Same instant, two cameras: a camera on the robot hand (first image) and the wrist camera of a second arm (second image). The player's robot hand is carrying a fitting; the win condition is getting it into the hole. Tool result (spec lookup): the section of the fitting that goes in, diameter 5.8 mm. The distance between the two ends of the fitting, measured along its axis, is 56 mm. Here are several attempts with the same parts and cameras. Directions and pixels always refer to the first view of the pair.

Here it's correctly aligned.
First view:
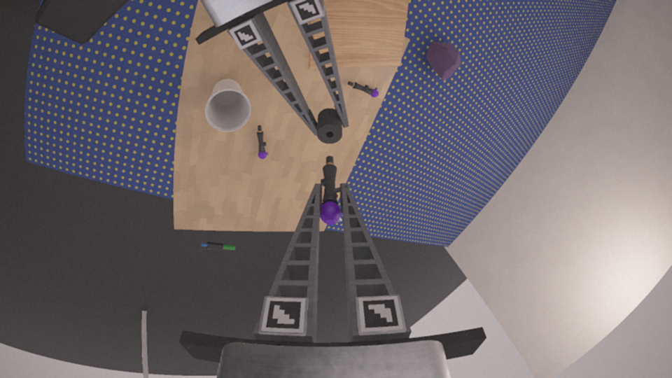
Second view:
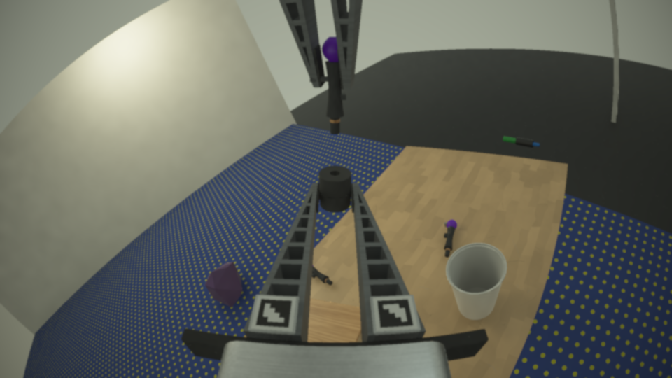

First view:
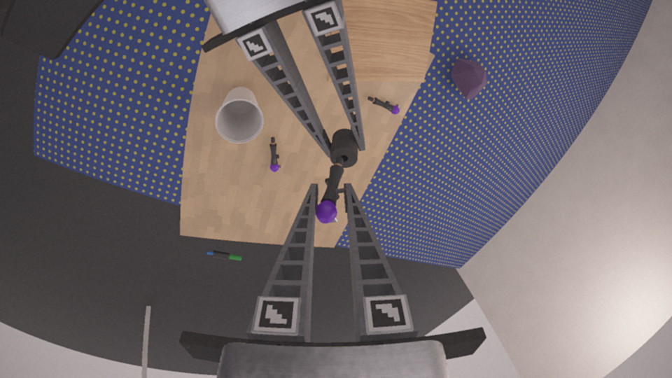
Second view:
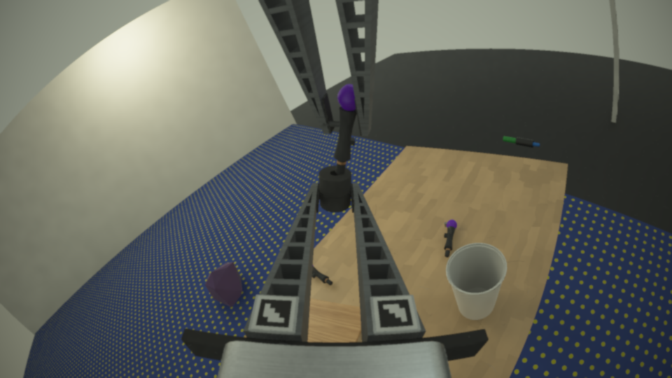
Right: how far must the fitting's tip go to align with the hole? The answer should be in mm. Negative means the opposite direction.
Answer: 3.1
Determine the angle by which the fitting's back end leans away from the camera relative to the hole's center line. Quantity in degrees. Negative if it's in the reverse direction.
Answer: 0
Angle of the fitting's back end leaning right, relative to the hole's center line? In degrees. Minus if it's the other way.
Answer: -7
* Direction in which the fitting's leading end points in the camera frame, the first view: [0.18, -0.74, 0.64]
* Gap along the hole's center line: 0.5 mm

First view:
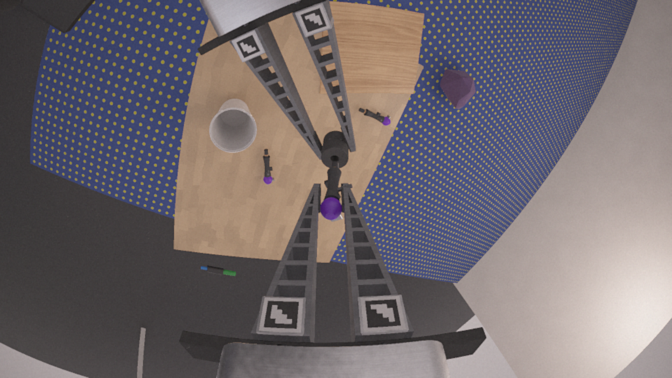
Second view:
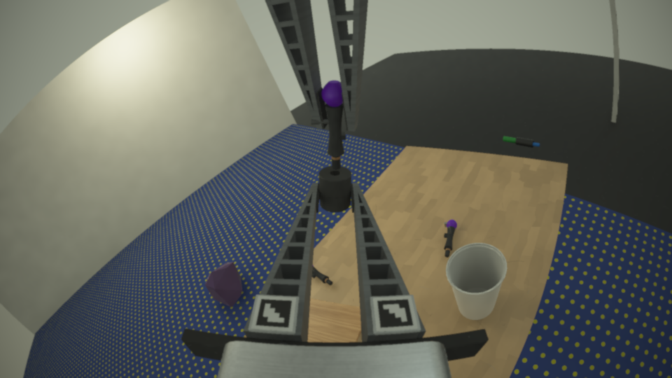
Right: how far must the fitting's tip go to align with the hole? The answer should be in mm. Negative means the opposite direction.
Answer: -0.6
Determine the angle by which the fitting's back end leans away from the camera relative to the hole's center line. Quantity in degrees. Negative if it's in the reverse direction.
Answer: -5
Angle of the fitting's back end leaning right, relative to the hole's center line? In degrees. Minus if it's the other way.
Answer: -1
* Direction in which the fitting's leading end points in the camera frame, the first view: [0.05, -0.63, 0.77]
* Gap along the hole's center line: 2.3 mm
